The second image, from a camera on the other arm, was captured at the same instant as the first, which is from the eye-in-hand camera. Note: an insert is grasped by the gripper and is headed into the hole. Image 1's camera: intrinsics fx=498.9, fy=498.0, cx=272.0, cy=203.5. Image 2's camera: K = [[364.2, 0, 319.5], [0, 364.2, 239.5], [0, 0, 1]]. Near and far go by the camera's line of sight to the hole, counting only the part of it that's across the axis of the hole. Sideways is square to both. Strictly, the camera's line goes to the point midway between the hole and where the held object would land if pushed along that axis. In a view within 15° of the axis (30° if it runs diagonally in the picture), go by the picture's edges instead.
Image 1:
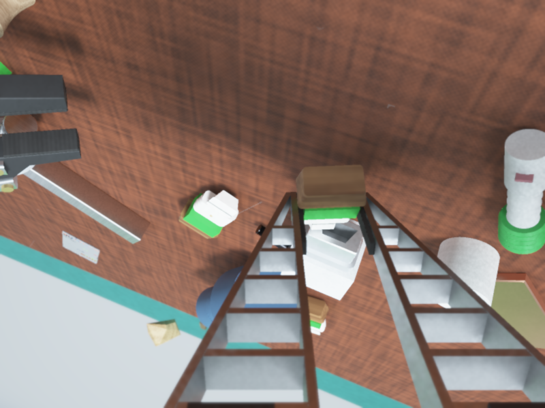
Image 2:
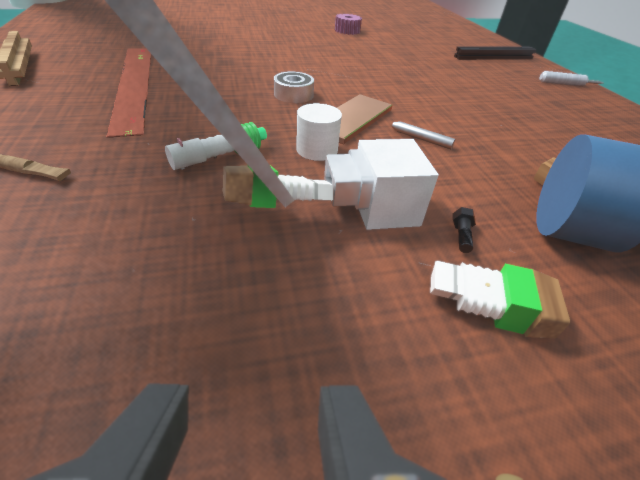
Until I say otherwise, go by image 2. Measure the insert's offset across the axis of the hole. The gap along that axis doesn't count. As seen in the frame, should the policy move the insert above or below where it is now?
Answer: Above
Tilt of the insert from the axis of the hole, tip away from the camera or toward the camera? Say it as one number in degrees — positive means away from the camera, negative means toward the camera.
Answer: 8
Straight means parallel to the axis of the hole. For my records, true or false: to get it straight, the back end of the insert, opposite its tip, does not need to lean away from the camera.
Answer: False
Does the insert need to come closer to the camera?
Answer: No.
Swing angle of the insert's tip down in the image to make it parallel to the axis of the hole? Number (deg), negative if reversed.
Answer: -6
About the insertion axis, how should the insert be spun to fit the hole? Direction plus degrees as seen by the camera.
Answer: CW 25°
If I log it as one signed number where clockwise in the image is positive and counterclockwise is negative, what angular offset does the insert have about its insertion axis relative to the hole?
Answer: -25°
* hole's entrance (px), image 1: (336, 230)
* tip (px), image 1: (321, 222)
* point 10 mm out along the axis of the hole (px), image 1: (342, 220)
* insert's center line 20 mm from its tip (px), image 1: (326, 206)
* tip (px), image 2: (328, 189)
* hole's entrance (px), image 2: (329, 180)
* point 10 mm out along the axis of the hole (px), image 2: (307, 180)
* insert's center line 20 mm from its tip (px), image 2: (285, 186)
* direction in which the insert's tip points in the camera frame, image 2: [0.95, 0.02, 0.31]
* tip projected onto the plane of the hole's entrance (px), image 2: (332, 189)
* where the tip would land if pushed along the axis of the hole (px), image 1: (321, 224)
